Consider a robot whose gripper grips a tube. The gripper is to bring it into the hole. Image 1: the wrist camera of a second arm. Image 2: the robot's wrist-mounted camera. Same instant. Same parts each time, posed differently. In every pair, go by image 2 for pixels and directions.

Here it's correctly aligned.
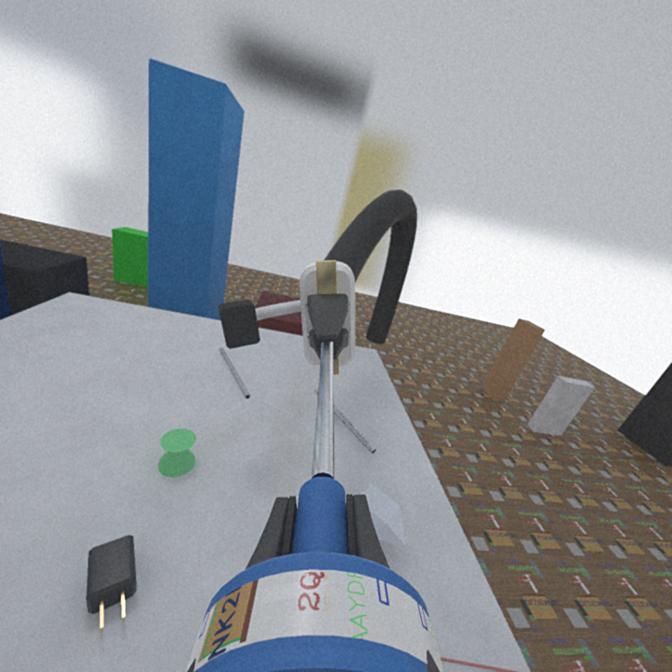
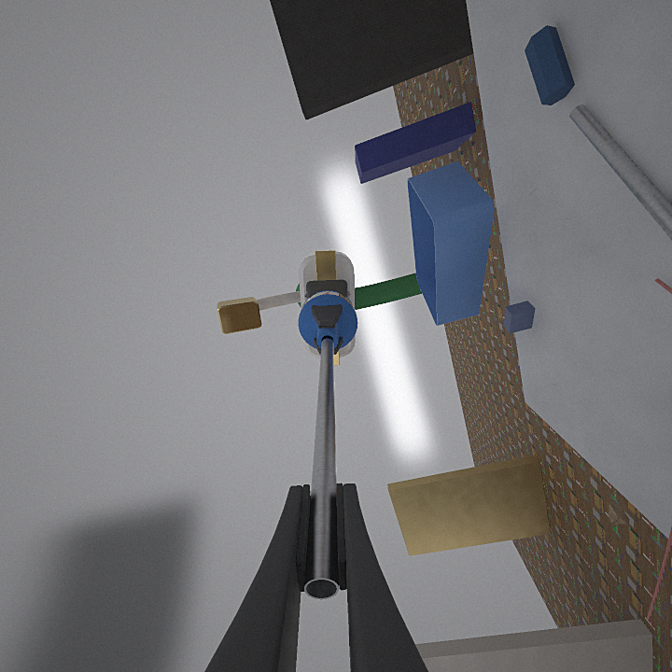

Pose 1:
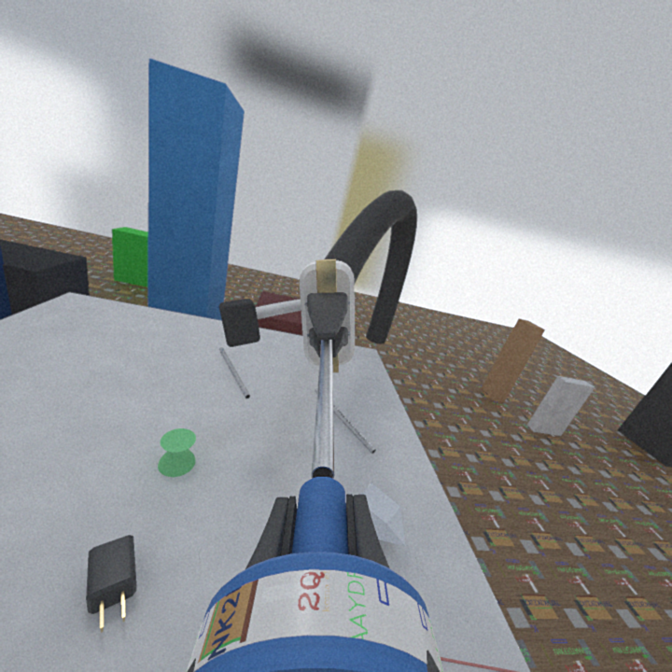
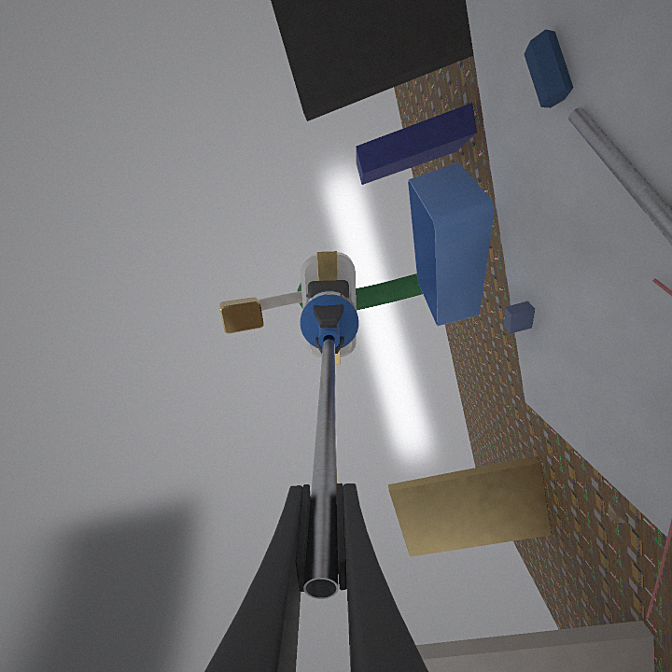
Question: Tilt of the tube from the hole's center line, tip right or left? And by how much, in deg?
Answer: 0°
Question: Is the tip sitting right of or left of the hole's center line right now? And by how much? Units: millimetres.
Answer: 0.2 mm left
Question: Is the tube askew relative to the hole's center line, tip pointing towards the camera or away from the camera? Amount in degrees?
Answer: 0°
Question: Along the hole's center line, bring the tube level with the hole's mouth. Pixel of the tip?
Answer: [328, 340]

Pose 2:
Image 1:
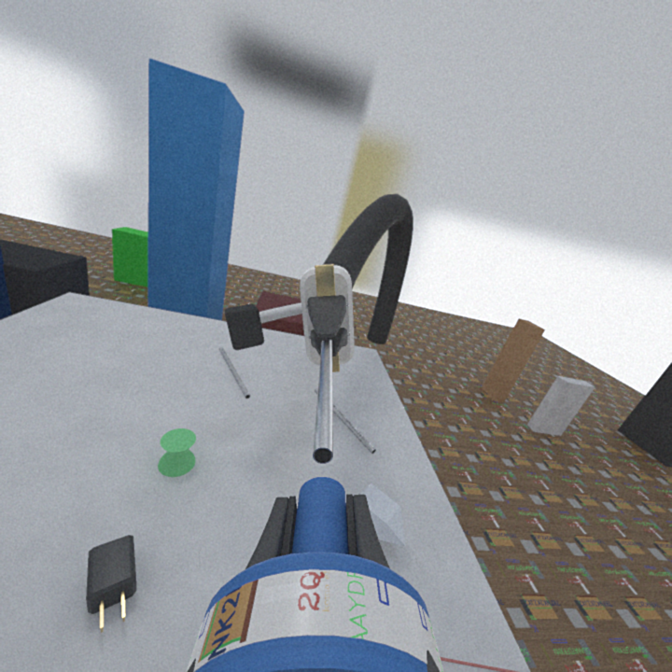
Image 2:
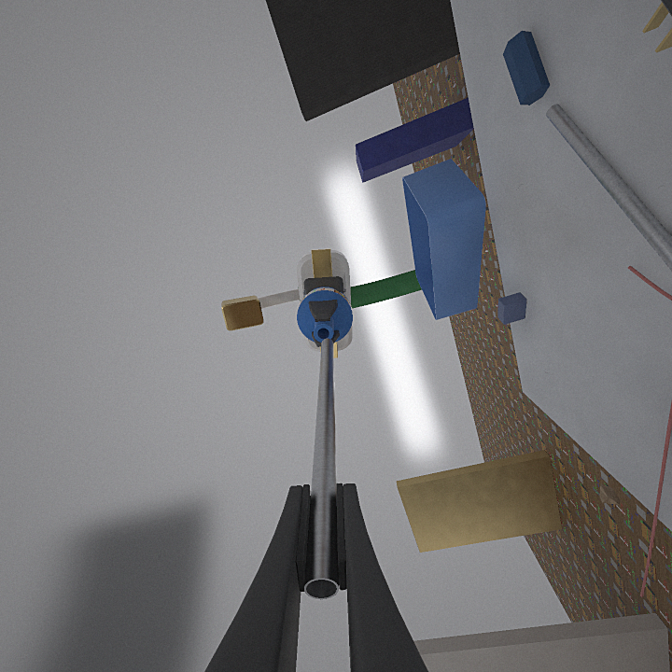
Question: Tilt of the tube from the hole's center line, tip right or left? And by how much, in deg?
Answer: 1° left
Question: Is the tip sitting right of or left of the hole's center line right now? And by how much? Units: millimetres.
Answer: 3.8 mm right
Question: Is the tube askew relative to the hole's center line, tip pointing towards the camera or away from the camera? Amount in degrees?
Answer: 0°
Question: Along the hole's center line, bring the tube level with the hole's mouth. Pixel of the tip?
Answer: [328, 332]
